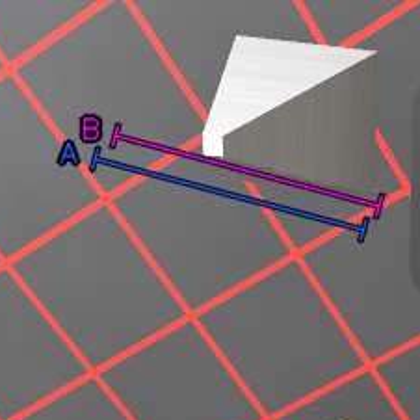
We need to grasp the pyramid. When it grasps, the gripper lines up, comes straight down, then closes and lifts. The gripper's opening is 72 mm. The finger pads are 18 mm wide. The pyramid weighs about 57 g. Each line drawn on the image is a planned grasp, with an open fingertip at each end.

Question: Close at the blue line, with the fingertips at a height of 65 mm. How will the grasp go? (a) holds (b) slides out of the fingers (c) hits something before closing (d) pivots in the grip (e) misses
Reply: b
